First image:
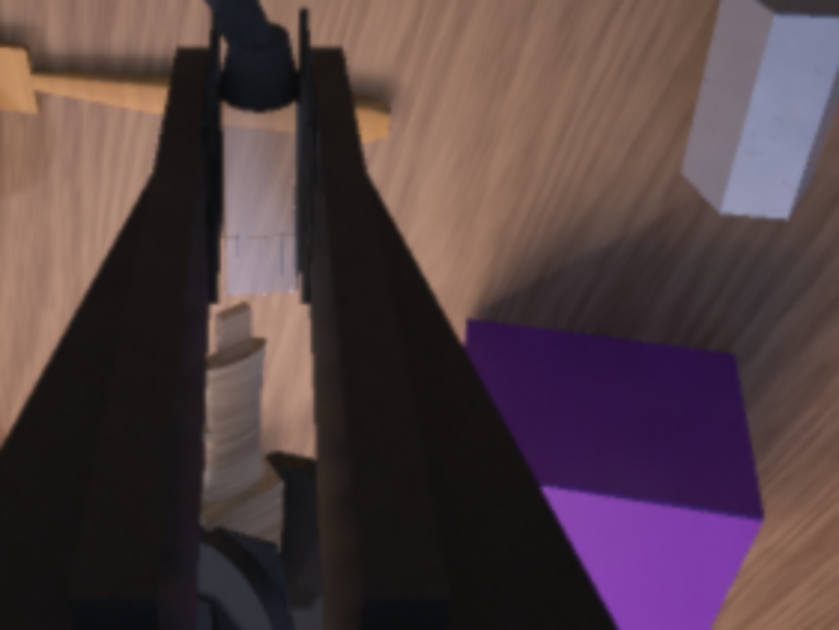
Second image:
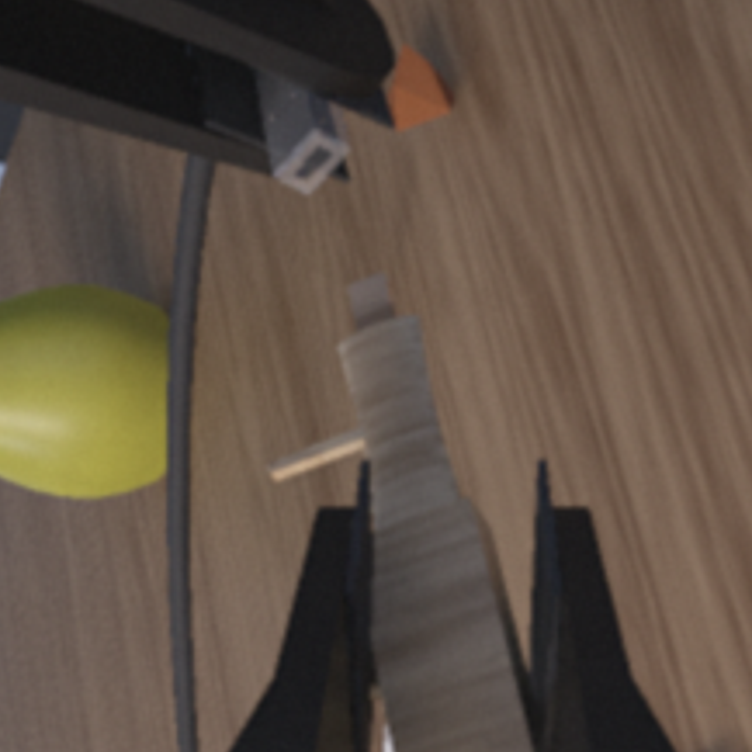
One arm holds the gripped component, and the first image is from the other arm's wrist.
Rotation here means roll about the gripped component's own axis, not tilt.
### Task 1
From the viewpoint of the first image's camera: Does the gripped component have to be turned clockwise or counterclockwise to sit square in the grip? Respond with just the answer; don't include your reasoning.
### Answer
counterclockwise
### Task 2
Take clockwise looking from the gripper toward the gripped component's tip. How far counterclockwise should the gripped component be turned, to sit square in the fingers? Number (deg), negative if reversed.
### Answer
-19.7
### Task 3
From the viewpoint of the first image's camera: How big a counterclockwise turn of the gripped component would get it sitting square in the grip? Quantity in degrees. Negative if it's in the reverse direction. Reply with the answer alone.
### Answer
+19.7
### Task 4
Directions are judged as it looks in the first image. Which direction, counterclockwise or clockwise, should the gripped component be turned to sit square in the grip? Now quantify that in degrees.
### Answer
counterclockwise, 19.7 degrees
